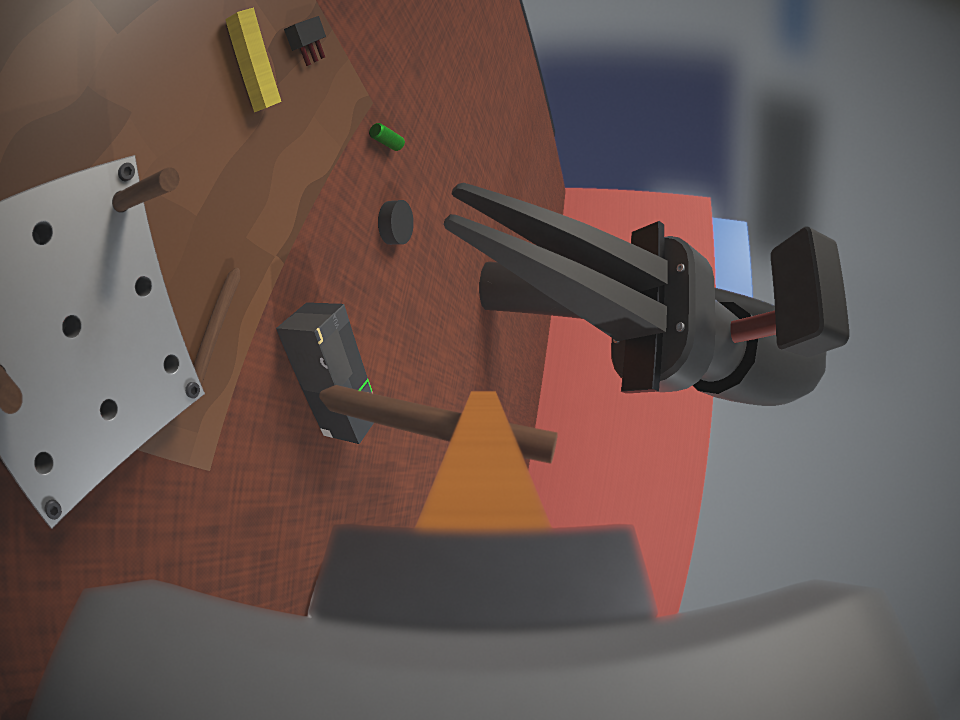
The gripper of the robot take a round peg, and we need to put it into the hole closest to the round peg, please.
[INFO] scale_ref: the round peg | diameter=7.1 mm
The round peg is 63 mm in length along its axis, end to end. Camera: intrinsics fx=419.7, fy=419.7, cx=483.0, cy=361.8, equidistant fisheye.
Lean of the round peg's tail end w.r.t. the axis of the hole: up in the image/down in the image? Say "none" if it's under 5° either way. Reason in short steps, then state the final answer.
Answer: Tip at (322, 395)
50 mm back along its center line: (500, 437)
If it were straight, that would be at (499, 425)
The difference has a component of 11.9 px down in the image
At about 4.43 px/mm, that's 11.9 / 4.43 = 2.7 mm
Its tail end leans asin(2.7 / 50) = 3° that way, so its tip points up in the image
Final answer: none
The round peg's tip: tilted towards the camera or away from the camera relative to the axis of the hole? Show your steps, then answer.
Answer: If it were straight, the round peg would be seen about 51° from end-on
It's seen about 54° from end-on
Its tail end leans 54 - 51 = 3° away from the camera, so its tip points towards the camera
Final answer: Towards
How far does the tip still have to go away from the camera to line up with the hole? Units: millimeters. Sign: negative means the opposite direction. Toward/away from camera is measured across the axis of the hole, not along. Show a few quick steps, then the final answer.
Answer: Tip at (322, 395), hole at (171, 364)
Gap along the axis ≈ 81.3 mm
Pushed straight in, it lands at (174, 363)
Its miss has a component of 2.5 px away from the camera
Scale that way ≈ 2.04 px/mm
Offset = 2.5 / 2.04 = 1.2 mm
Final answer: -1.2
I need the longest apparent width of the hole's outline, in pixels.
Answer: 19
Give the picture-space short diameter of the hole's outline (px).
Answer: 15
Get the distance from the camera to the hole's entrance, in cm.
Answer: 17.9 cm
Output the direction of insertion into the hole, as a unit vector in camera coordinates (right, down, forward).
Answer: [-0.95, -0.10, 0.31]
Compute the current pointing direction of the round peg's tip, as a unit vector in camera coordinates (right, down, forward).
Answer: [-0.95, -0.16, 0.27]
